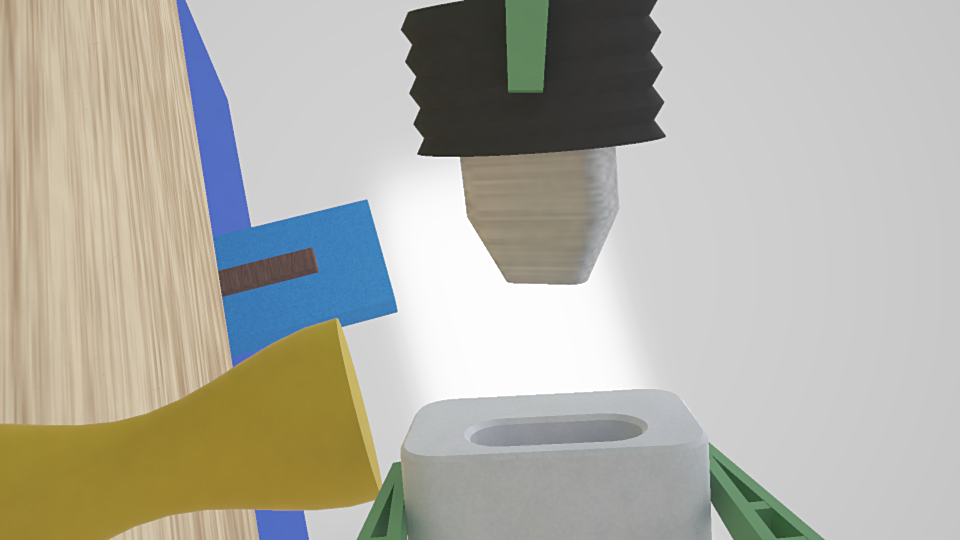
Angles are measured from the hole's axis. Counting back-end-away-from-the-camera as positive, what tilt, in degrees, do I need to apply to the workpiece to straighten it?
9 degrees

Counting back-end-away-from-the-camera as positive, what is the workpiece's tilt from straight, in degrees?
-9 degrees

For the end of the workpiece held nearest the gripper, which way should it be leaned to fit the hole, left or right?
right
